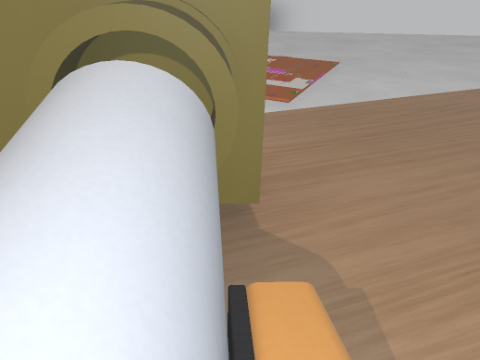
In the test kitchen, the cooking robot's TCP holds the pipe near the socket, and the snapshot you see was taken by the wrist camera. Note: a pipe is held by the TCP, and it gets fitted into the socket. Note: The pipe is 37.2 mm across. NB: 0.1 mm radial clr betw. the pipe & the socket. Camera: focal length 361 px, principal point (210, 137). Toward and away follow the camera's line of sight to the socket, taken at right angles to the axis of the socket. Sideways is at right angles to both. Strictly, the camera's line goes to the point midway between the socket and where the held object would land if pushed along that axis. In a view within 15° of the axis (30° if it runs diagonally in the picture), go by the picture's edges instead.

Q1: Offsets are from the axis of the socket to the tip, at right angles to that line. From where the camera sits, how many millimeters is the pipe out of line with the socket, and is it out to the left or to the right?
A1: 1.9 mm, to the right
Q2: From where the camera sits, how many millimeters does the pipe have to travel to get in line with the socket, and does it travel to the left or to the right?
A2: 1.9 mm, to the left
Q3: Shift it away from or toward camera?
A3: Toward
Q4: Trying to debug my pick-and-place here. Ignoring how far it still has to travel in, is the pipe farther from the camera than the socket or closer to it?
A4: Farther
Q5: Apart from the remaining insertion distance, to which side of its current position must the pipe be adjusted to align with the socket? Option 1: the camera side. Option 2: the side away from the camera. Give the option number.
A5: 1
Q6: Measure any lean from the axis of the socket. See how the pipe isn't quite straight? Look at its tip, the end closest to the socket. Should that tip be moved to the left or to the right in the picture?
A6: Right
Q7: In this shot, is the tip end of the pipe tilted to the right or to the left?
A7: It's tilted to the left.
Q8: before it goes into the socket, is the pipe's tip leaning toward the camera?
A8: yes
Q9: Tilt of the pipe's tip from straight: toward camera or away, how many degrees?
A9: Toward, 7°
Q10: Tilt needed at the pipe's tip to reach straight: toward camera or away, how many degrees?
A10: Away, 7°
